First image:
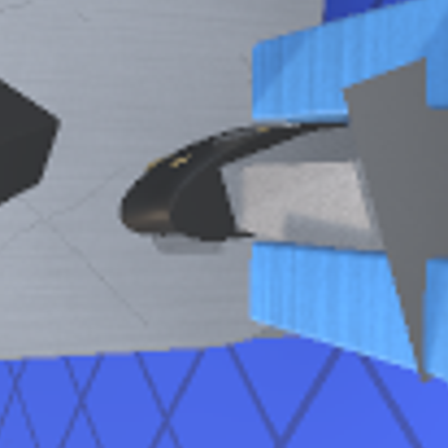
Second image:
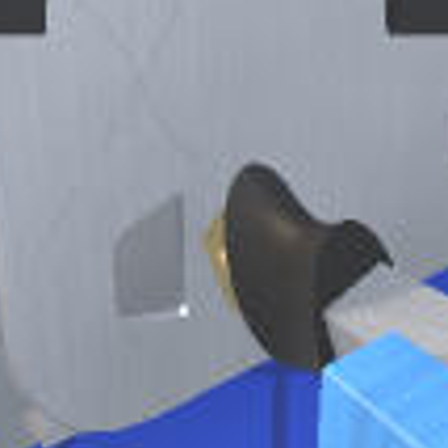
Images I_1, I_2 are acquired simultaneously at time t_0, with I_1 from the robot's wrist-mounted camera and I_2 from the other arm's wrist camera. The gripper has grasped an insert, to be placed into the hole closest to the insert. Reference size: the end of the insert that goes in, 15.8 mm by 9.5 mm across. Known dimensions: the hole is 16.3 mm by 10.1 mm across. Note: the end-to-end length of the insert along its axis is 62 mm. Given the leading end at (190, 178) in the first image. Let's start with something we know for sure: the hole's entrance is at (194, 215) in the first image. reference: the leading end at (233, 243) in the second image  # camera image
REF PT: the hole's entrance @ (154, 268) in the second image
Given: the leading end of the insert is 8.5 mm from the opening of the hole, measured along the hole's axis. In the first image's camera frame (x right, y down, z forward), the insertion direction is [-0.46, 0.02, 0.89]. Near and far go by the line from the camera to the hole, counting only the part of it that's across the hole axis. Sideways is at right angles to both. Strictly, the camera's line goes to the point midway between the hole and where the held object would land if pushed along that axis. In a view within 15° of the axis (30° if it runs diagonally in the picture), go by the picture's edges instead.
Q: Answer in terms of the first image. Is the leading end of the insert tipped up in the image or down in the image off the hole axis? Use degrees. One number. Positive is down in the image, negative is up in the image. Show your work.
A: Leading end at (190, 178)
50 mm back along its center line: (425, 181)
If it were straight, that would be at (425, 181)
The difference has a component of 0.0 px down in the image
At about 9.59 px/mm, that's 0.0 / 9.59 = 0.0 mm
Its tail end leans asin(0.0 / 50) = 0° that way
Final answer: 0
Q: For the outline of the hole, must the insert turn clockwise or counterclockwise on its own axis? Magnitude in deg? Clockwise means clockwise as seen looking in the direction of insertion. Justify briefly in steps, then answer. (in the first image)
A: Across its leading end, its midline runs from (183, 154) to (197, 203)
Matched to the hole, that would run from (190, 152) to (190, 204)
So it's rolled about 19° counterclockwise
Final answer: clockwise, 19°
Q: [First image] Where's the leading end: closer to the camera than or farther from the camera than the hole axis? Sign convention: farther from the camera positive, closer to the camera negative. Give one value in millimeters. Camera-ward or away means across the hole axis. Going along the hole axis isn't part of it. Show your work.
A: The first image: leading end at (190, 178), hole at (194, 215)
The second image: leading end at (233, 243), hole at (154, 268)
Let g be the gap along the axis, d the offset away from the first image's camera, and s the offset downward in the first image
s ≈ -5.2 mm
In the first image it looks -0.8 mm out along the axis: 0.5 g + 0.87 d + 0.02 s = -0.8
In the second image it looks 5.6 mm out along the axis: 0.73 g + 0.51 d - 0.45 s = 5.6
Solving: g = 8.4 mm, d = -5.6 mm
Final answer: -5.6
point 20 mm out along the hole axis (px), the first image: (268, 219)
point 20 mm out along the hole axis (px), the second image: (261, 348)
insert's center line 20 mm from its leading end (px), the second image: (354, 326)
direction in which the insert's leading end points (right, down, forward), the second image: [-0.62, -0.49, 0.62]
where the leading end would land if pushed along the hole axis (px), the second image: (188, 213)
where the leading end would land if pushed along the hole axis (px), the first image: (161, 178)
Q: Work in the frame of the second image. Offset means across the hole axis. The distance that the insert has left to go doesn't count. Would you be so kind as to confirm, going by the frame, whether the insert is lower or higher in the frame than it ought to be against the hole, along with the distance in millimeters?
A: Higher, 7.7 mm
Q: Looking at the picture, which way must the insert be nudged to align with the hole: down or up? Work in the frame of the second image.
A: Down
